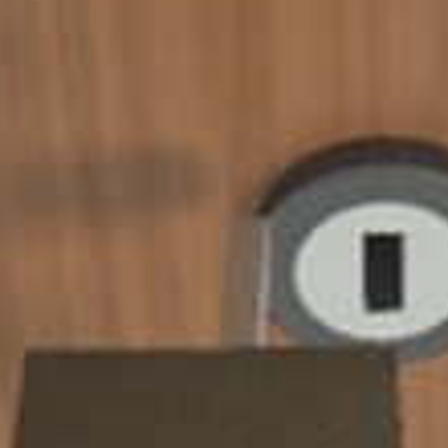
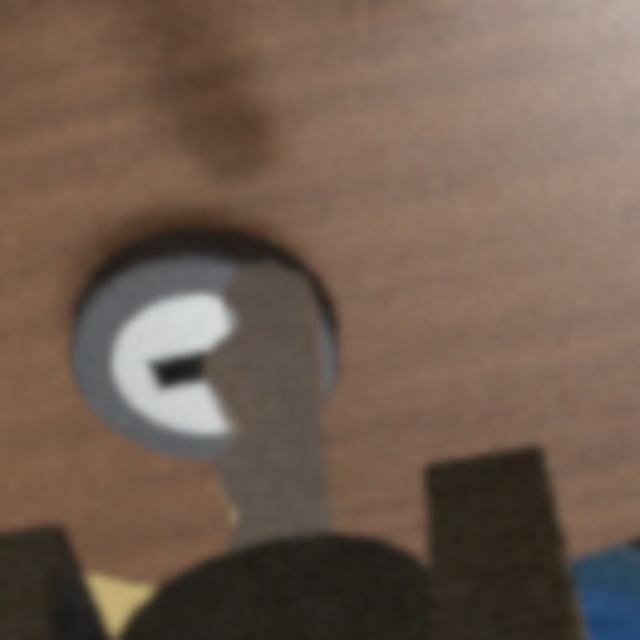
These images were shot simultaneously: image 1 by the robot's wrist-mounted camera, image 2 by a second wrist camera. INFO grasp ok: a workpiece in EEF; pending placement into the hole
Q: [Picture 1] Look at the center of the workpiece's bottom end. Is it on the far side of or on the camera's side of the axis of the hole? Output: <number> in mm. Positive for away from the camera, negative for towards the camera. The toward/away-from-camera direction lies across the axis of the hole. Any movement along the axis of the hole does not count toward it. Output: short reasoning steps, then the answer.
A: Picture 1: tip at [251, 236], hole at [383, 272]
Picture 2: tip at [257, 280], hole at [203, 365]
Let g be the gap along the axis, d the offset away from picture 1's camera, and s the offset to the right in picture 1
s ≈ -9.8 mm
In picture 1 it looks -3.2 mm out along the axis: 0.64 g + 0.76 d + 0.03 s = -3.2
In picture 2 it looks 3.4 mm across the axis (right is positive): -0.94 d + 0.33 s = 3.4
Solving: g = 3.8 mm, d = -7.1 mm
Answer: -7.1

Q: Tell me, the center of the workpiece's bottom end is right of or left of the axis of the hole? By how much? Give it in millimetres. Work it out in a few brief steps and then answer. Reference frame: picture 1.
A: Tip at [251, 236], hole at [383, 272]
Gap along the axis ≈ 3.8 mm
Pushed straight in, it lands at [251, 204]
Its miss has a component of 130.2 px left
Scale that way ≈ 13.34 px/mm
Offset = 130.2 / 13.34 = 9.8 mm
Answer: left, 9.8 mm

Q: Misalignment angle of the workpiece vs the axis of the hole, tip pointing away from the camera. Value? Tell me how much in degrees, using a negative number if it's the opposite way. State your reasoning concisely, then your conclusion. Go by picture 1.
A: If it were straight, the workpiece would be seen about 39° from end-on
It's seen about 35° from end-on
Its tail end leans 39 - 35 = 4° towards the camera, so its tip points away from the camera
Answer: 4

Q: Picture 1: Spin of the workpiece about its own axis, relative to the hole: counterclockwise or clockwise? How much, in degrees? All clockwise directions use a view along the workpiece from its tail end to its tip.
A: clockwise, 2°
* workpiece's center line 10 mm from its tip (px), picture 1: [244, 319]
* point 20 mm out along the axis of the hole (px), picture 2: [191, 559]
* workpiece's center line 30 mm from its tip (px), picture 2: [276, 573]
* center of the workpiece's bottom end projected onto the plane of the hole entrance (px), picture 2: [259, 246]
